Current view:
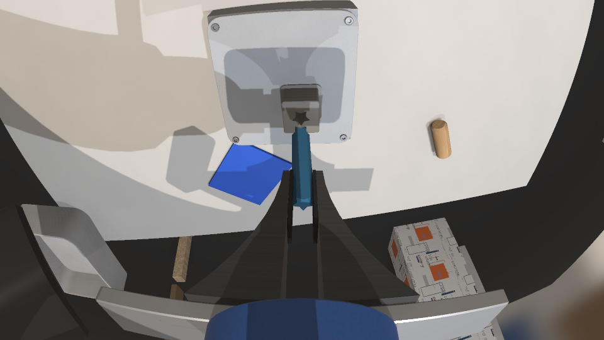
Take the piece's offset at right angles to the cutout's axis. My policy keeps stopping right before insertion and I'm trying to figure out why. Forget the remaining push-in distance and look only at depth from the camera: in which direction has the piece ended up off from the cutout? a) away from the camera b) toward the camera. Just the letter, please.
a
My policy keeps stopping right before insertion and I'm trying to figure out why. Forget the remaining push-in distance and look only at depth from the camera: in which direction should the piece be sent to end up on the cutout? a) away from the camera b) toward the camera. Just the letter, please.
b
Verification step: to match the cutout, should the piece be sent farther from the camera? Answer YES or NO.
NO
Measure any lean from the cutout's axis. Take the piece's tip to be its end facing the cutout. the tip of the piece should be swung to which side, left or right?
right
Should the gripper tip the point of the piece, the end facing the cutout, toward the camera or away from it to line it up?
Away from it
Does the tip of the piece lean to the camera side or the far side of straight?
It leans to the camera side, by 3°.
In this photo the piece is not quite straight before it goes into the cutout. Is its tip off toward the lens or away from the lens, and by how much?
Toward the lens, 3°
